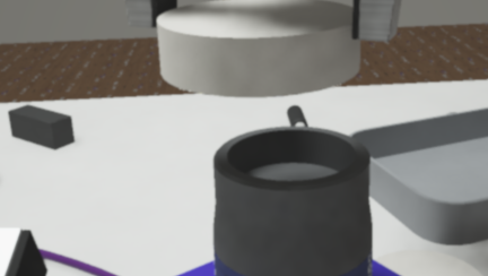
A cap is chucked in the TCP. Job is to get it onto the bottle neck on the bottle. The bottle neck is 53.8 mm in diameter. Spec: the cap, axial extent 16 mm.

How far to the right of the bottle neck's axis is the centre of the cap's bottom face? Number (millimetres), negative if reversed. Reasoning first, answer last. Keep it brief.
Bottom at x=260, y=67, bottle neck at x=291, y=152
Gap along the axis ≈ 35.7 mm
Pushed straight on, it lands at x=264, y=176
Its miss has a component of 27.6 px left
Scale that way ≈ 3.03 px/mm
Offset = 27.6 / 3.03 = 9.1 mm
Final answer: -9.1

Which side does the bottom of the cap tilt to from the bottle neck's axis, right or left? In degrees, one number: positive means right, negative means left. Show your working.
Bottom at x=260, y=67
10 mm back along its center line: x=259, y=34
If it were straight, that would be at x=259, y=34
The difference has a component of 0.0 px right
At about 3.41 px/mm, that's 0.0 / 3.41 = 0.0 mm
Its top leans asin(0.0 / 10) = 0° that way
Final answer: 0

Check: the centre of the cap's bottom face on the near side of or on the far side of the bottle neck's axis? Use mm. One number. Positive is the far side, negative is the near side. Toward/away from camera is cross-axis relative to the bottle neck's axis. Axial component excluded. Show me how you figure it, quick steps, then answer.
Bottom at x=260, y=67, bottle neck at x=291, y=152
Gap along the axis ≈ 35.7 mm
Pushed straight on, it lands at x=264, y=176
Its miss has a component of 22.8 px to the near side
Scale that way ≈ 1.25 px/mm
Offset = 22.8 / 1.25 = 18.2 mm
Final answer: -18.2

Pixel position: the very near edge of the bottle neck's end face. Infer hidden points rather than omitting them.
x=293, y=185

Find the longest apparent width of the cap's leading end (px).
198

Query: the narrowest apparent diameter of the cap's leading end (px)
54

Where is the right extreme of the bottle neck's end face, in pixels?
x=366, y=150

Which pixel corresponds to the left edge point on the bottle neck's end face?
x=216, y=154

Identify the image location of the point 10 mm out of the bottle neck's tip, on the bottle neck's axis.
x=290, y=125

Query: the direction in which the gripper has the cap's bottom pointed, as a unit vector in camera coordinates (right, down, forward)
[0.02, 0.94, 0.33]
